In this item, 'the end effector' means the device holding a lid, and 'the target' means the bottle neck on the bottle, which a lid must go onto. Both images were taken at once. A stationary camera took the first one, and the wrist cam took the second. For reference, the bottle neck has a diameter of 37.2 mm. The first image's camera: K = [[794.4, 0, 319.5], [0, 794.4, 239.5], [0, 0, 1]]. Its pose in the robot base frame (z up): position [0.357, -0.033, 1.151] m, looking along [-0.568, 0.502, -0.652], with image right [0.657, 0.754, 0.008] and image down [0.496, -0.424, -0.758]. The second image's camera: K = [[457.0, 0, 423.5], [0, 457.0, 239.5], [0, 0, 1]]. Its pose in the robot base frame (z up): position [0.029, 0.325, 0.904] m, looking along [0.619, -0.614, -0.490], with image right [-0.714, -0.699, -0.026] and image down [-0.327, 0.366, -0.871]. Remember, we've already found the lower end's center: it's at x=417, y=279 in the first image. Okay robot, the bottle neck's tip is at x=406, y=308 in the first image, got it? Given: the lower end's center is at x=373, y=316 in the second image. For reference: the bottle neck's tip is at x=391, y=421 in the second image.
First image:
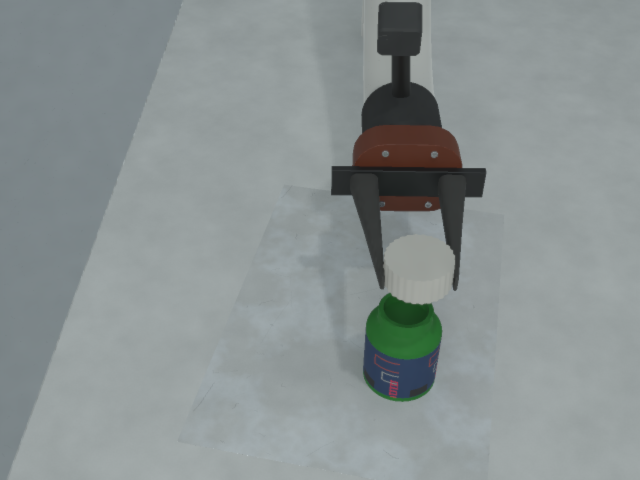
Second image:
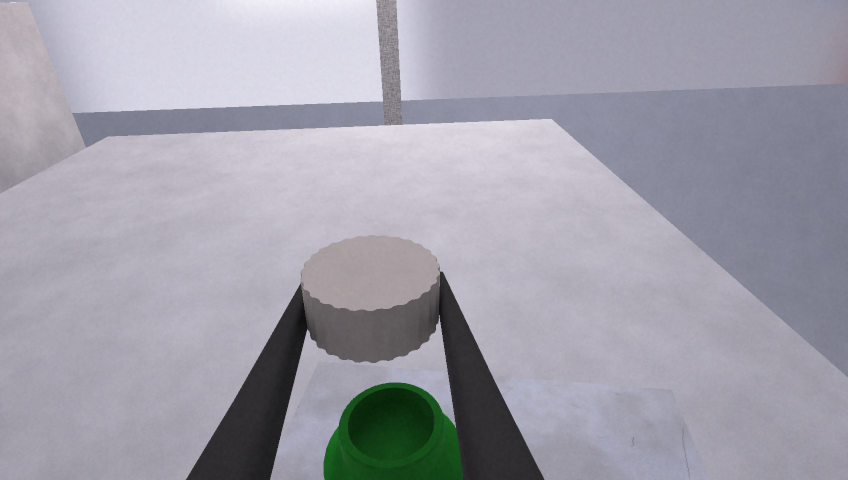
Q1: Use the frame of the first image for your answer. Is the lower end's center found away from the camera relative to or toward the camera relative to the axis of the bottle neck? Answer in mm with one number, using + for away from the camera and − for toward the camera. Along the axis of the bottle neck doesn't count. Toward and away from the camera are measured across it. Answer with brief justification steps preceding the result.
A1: The first image: lower end at x=417, y=279, bottle neck at x=406, y=308
The second image: lower end at x=373, y=316, bottle neck at x=391, y=421
Let g be the gap along the axis, d the offset away from the first image's camera, and s the offset to the right in the first image
s ≈ 5.2 mm
In the first image it looks 18.6 mm out along the axis: 0.7 g + 0.71 d = 18.6
In the second image it looks 33.0 mm out along the axis: 0.63 g - 0.75 d + 0.17 s = 33.0
Solving: g = 37.8 mm, d = -11.1 mm
Final answer: -11.1
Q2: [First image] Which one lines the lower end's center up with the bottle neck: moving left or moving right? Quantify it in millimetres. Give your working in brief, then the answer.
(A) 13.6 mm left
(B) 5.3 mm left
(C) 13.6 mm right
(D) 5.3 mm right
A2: Lower end at x=417, y=279, bottle neck at x=406, y=308
Gap along the axis ≈ 37.6 mm
Pushed straight on, it lands at x=412, y=321
Its miss has a component of 8.0 px right
Scale that way ≈ 1.52 px/mm
Offset = 8.0 / 1.52 = 5.3 mm
Final answer: B
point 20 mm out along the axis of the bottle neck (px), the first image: x=408, y=286
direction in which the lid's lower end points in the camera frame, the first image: [0.03, 0.76, 0.65]
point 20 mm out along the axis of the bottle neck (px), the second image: x=387, y=380
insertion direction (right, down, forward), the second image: [0.03, 0.87, 0.49]
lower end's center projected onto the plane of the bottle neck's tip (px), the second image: x=381, y=395
